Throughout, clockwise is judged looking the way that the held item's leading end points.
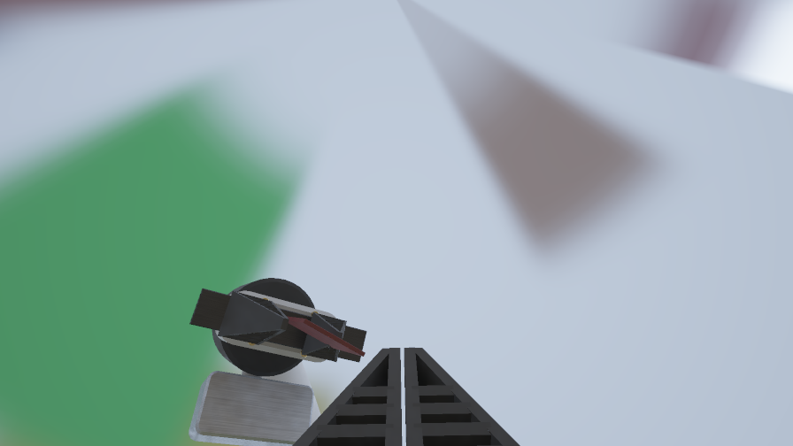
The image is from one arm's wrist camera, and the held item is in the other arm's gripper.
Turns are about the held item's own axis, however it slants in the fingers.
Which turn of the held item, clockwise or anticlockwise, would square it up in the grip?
Clockwise
